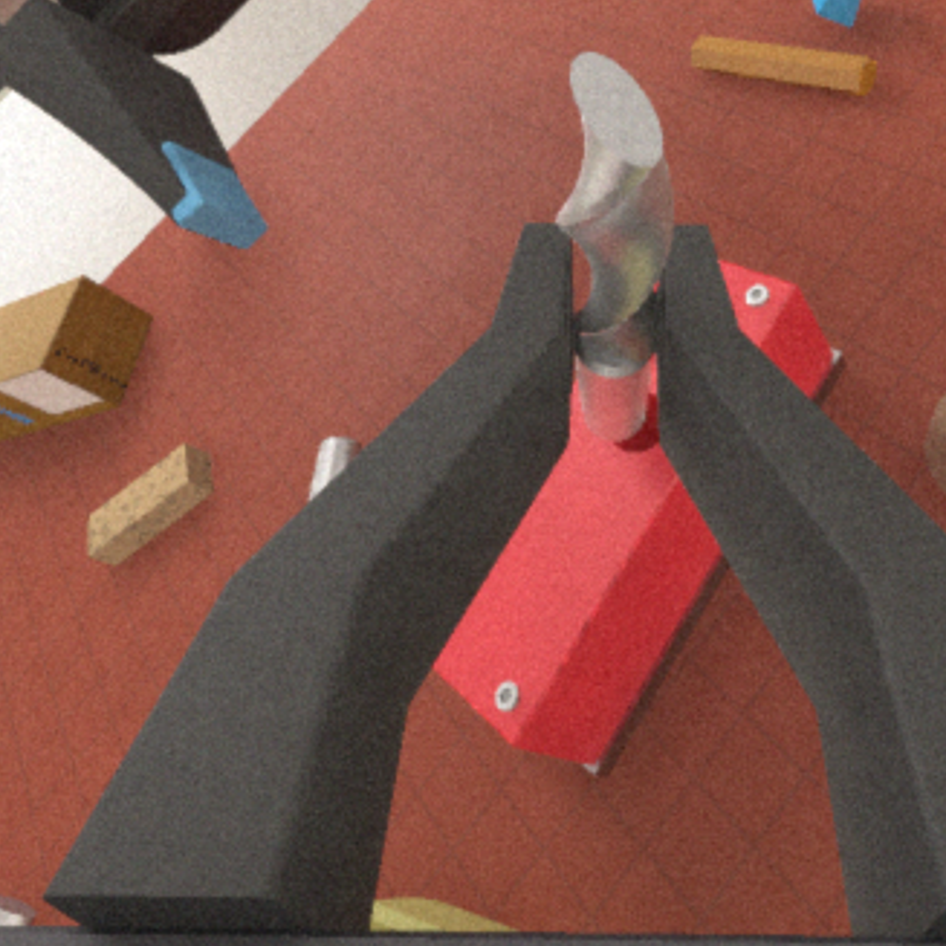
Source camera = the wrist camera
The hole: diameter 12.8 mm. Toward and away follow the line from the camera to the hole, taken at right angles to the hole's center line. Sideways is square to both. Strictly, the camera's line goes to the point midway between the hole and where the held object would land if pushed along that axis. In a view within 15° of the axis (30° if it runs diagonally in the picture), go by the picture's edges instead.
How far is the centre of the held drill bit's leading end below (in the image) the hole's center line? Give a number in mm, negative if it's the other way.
1.9

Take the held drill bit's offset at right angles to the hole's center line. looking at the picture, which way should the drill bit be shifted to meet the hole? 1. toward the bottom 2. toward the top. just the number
2

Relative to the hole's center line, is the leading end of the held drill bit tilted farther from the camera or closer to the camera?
Farther

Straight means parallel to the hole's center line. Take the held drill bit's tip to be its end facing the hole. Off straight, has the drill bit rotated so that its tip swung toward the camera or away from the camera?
Away from the camera

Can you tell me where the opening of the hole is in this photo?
(639, 422)

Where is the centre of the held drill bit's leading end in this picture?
(614, 411)

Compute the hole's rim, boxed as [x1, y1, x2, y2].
[609, 392, 669, 453]

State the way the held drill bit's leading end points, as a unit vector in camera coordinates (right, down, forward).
[0.00, 0.36, 0.93]

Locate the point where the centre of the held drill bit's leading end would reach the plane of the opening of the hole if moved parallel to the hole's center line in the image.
(629, 426)

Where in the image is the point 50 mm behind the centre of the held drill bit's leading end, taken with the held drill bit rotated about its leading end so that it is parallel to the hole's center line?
(460, 265)
